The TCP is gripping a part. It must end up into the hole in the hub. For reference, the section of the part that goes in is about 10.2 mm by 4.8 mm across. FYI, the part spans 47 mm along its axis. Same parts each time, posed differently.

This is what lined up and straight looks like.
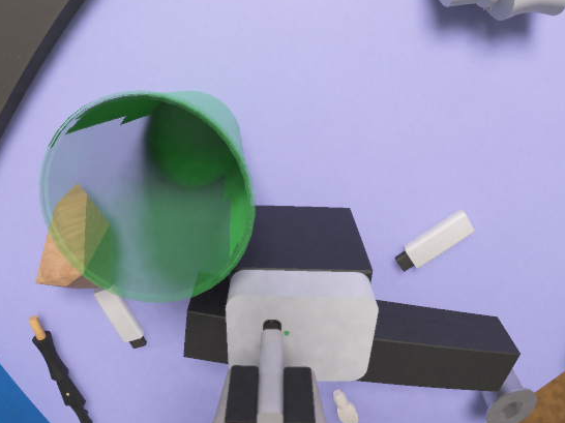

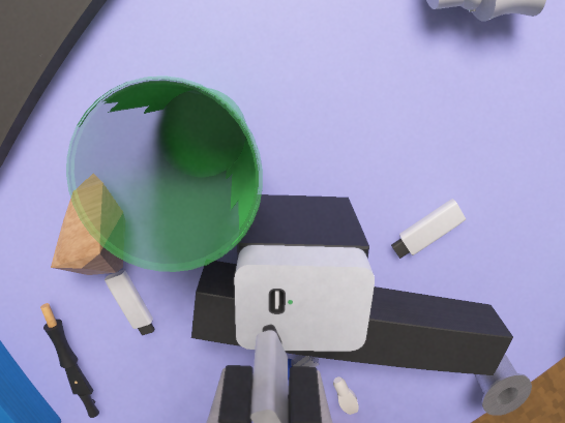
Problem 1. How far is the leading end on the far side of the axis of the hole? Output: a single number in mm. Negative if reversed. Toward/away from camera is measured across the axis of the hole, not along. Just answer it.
3.9
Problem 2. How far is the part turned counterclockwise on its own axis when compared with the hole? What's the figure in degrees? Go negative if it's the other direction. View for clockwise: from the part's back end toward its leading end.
22
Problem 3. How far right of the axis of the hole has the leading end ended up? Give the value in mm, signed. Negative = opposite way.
-1.6
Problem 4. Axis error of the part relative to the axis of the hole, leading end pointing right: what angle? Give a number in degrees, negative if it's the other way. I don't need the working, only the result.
0
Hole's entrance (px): [276, 301]

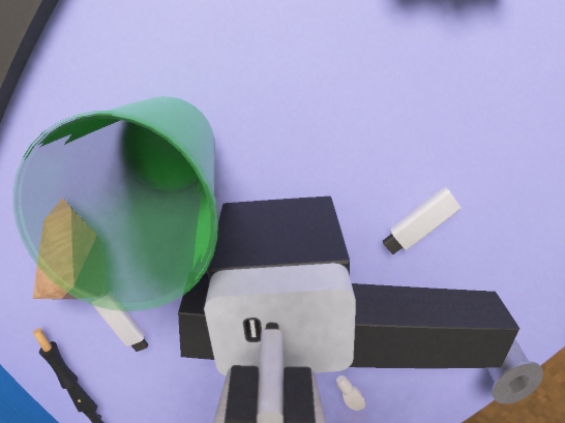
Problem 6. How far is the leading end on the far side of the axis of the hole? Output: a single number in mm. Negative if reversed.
-1.2
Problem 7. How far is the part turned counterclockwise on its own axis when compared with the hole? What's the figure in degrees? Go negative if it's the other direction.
-5
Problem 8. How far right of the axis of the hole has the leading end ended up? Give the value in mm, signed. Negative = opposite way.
7.3
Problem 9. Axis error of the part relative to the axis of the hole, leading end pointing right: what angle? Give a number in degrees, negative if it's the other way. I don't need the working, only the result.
1
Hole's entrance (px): [252, 330]

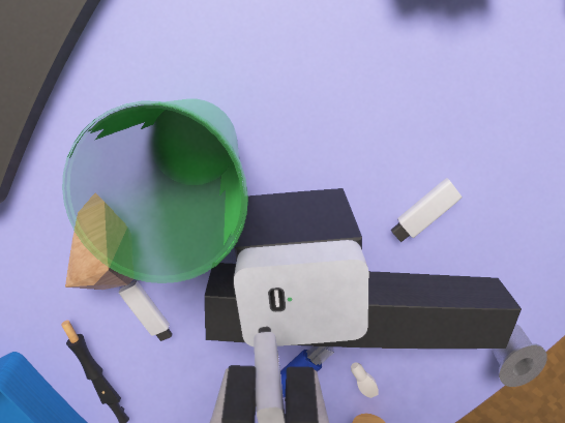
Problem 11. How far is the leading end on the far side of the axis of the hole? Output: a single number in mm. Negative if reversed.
0.7
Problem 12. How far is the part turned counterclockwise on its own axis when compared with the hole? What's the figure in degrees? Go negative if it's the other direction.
2
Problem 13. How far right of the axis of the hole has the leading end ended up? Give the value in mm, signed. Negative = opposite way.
-4.1
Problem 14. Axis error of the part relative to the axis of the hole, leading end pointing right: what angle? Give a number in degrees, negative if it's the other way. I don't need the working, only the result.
-3
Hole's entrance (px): [277, 300]

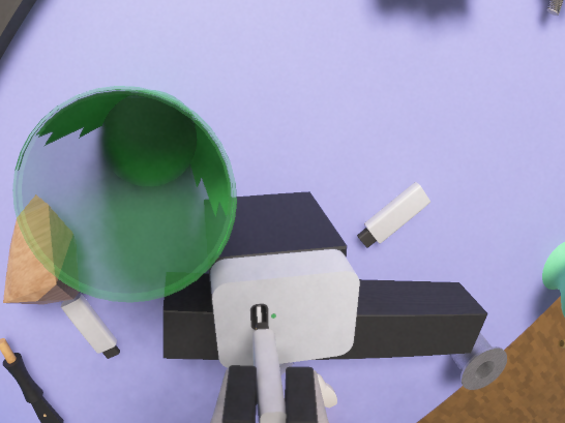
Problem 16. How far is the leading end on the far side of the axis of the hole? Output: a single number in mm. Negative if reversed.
3.6
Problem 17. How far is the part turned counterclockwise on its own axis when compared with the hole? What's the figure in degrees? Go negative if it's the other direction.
-2
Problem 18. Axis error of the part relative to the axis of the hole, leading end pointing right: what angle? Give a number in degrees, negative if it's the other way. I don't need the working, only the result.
4
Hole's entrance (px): [259, 317]

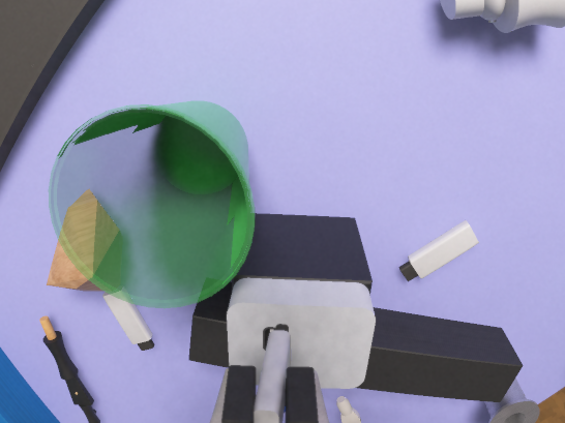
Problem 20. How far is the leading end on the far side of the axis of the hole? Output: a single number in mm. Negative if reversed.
-4.6
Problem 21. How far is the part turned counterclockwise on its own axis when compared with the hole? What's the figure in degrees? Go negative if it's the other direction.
3
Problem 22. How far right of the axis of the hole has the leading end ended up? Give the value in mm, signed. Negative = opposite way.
4.0
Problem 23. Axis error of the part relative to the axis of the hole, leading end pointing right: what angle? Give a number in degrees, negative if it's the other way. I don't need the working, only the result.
4
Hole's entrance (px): [271, 339]

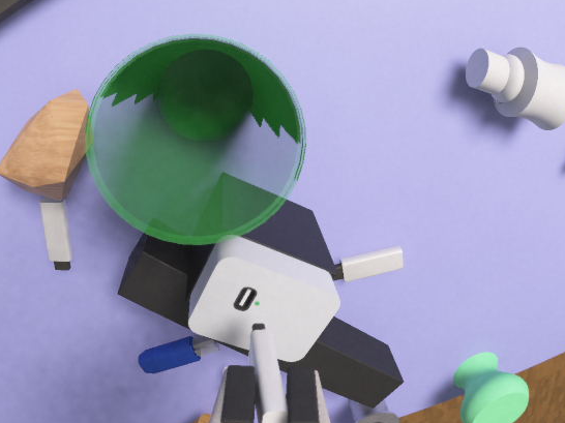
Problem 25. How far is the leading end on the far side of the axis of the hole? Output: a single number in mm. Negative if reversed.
2.4
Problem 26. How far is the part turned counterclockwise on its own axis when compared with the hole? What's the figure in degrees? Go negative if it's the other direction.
22
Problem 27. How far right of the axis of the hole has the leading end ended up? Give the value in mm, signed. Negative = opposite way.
3.7
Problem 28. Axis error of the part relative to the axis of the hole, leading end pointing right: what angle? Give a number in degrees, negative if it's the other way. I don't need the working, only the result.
-2
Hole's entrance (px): [245, 299]

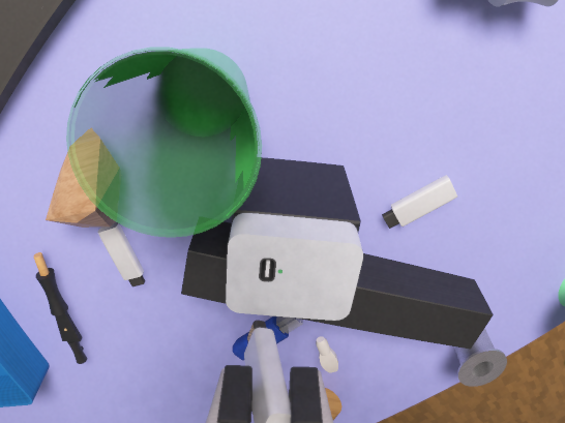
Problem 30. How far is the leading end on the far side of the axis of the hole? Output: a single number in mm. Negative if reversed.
6.3
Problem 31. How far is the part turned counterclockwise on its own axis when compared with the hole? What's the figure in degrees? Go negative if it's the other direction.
-14
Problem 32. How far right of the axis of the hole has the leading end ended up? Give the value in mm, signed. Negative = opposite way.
-2.9
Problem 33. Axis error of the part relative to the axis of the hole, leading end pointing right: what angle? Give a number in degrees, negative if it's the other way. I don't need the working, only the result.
-9
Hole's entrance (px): [267, 270]
